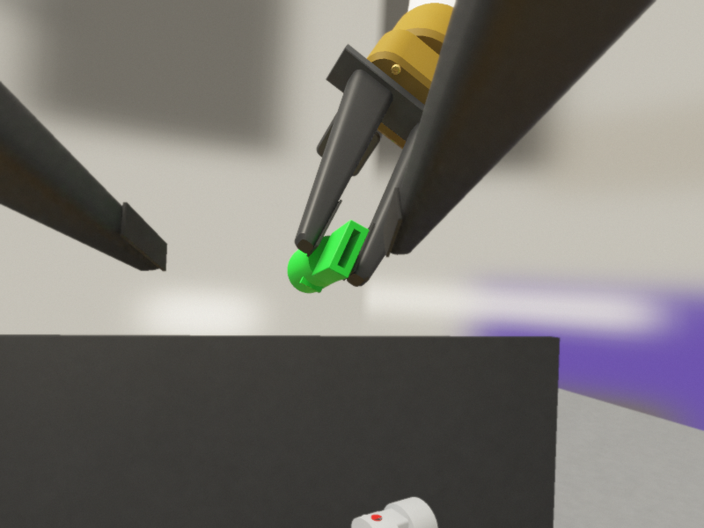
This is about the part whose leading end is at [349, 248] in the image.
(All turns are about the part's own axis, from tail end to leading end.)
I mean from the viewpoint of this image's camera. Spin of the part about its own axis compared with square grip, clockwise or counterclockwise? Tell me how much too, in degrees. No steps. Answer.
Counterclockwise, 6°
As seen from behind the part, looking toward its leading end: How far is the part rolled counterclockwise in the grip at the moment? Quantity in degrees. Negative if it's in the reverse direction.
-6
